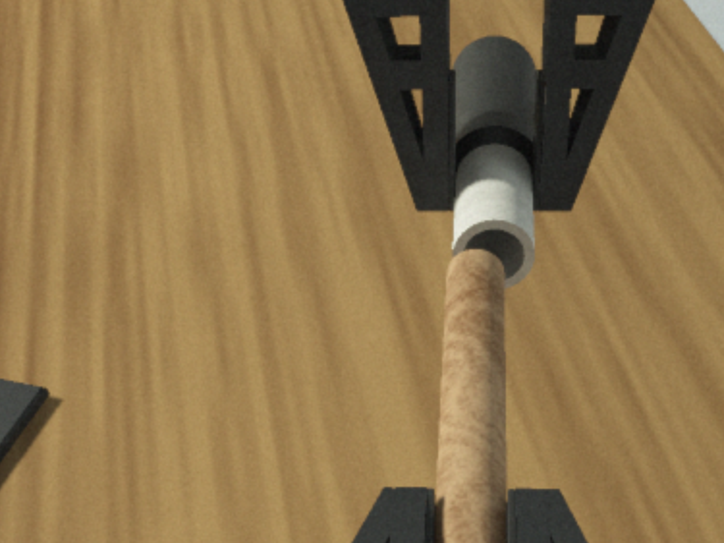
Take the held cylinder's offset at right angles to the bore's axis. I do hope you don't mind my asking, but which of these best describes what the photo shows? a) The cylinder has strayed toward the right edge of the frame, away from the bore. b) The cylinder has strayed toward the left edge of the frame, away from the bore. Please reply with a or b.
b

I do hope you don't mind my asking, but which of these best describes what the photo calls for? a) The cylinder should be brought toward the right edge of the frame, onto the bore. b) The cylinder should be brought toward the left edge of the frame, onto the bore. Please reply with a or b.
a

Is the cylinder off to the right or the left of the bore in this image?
The left
